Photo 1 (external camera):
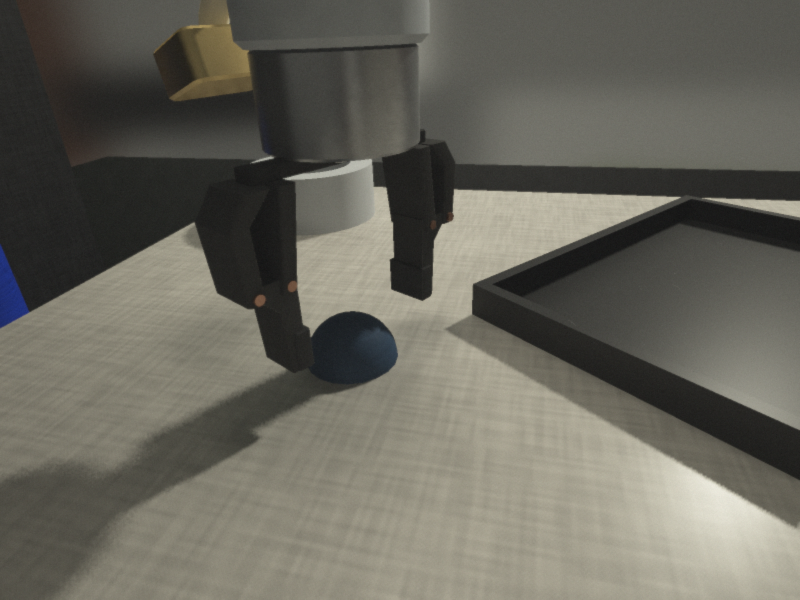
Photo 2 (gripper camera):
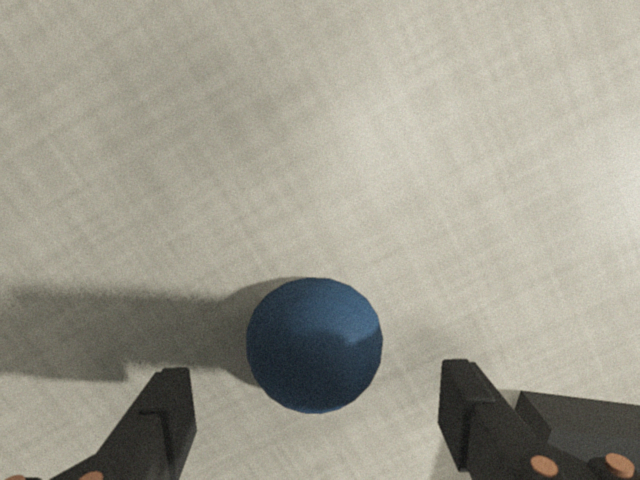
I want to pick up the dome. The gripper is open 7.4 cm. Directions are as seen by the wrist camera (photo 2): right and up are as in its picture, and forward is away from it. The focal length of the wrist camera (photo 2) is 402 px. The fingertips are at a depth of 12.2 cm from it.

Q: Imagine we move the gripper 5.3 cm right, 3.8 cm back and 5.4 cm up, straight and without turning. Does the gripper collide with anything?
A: No.

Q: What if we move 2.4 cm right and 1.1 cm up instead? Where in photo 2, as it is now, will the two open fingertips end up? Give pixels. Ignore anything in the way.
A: (273, 362) and (517, 355)

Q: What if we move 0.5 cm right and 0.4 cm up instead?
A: (211, 387) and (455, 380)
